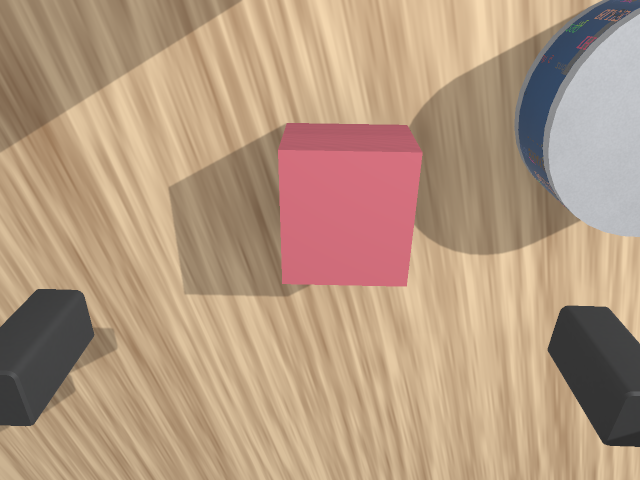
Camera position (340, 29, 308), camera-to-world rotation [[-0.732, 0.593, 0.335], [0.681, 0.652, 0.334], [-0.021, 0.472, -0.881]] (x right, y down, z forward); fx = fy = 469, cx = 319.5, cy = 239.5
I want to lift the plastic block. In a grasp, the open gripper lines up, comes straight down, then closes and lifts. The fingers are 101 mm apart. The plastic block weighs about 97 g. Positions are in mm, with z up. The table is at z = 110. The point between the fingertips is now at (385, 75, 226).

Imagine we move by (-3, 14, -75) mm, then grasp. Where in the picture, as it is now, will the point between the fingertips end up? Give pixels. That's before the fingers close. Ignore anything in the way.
(356, 212)

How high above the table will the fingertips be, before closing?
41 mm

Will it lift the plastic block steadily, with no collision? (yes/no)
no
